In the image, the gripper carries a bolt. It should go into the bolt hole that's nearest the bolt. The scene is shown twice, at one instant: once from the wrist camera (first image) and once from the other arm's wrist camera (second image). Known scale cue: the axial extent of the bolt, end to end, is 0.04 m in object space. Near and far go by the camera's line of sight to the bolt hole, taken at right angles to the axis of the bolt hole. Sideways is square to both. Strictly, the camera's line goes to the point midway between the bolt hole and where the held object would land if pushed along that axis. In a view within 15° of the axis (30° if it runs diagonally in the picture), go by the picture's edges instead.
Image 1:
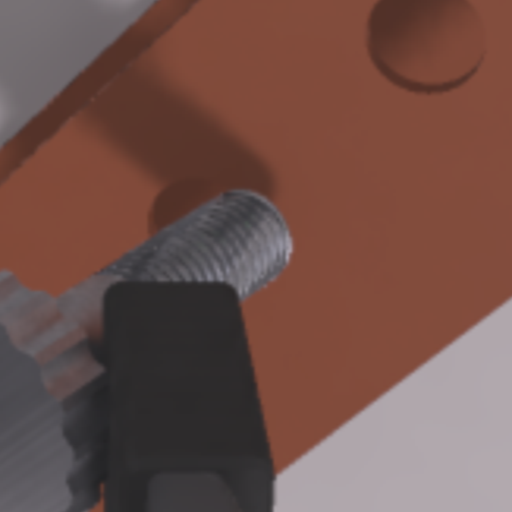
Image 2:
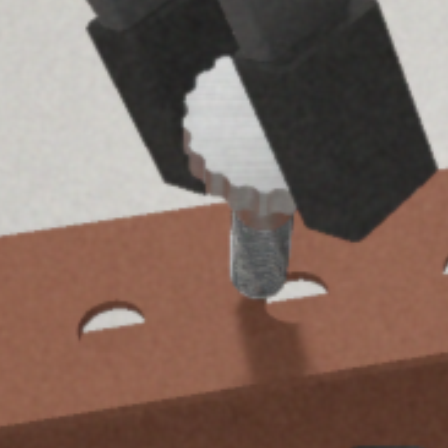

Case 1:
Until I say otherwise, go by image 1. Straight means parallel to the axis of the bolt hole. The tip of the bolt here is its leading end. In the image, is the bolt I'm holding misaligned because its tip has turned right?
Yes
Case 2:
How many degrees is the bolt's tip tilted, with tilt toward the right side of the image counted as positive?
17.3°
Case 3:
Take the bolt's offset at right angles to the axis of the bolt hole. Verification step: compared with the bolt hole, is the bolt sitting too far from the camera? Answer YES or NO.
NO
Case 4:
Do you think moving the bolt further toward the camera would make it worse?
Yes
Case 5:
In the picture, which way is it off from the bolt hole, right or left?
right
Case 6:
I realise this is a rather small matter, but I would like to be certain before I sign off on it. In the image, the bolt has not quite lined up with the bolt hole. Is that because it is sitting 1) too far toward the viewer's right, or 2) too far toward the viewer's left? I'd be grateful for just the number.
1
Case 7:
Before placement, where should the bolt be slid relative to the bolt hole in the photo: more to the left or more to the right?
It should be slid more to the left.
